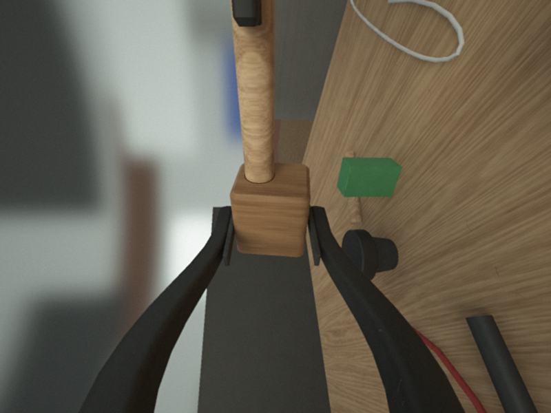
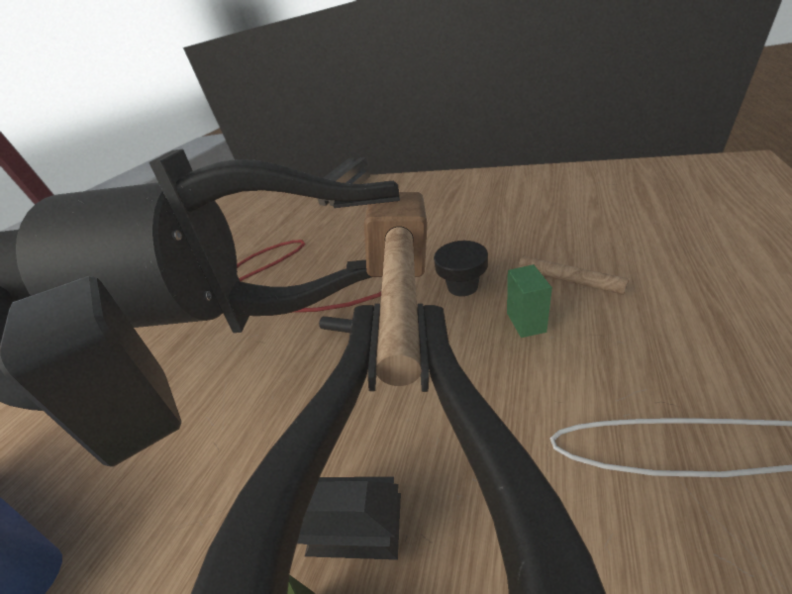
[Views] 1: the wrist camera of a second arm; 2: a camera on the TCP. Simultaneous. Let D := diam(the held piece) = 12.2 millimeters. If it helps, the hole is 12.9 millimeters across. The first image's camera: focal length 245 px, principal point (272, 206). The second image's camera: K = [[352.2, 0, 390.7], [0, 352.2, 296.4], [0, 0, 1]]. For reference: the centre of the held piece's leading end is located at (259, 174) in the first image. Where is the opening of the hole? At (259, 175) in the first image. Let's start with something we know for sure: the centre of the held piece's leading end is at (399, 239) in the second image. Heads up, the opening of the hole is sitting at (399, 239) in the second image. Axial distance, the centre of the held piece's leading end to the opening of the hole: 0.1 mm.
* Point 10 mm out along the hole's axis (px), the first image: (258, 153)
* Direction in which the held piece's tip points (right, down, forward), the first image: [0.00, 0.77, 0.64]
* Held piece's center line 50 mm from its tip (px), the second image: (398, 307)
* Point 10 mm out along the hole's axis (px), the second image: (399, 250)
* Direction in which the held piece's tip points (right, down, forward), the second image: [0.02, -0.59, 0.81]
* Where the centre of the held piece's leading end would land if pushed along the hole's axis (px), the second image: (399, 239)
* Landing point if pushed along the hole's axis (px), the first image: (259, 175)
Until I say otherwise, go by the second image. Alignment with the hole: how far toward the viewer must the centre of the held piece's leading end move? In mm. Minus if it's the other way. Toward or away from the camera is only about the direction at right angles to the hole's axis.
0.0
